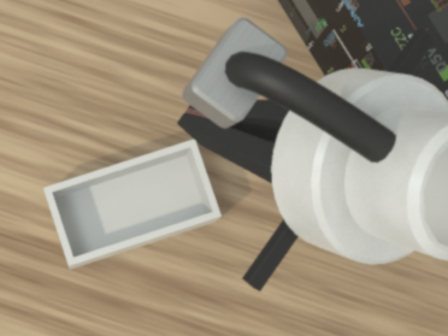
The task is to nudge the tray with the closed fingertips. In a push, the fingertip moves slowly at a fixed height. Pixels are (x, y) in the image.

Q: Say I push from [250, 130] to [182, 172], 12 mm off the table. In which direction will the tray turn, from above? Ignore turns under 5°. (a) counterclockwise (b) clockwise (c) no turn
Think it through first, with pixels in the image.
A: In the image, it goes mostly left.
The center of mass is at [130, 206].
The push's line passes through the center of mass.
Pushing left, through the center of mass, slides it with almost no turn.
Answer: c
